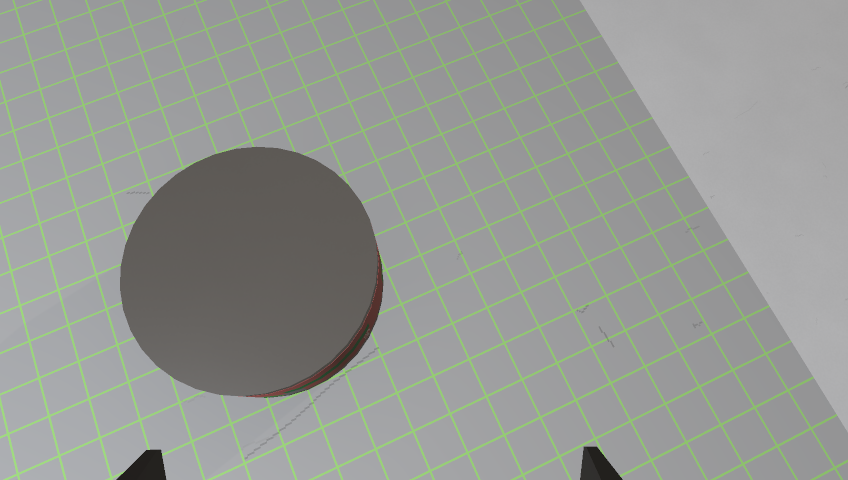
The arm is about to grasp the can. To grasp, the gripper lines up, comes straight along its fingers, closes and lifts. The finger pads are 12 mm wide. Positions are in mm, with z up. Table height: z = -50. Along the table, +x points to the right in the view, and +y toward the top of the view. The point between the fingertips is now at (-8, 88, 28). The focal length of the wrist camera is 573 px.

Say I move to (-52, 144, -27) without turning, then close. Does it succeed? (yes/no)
yes
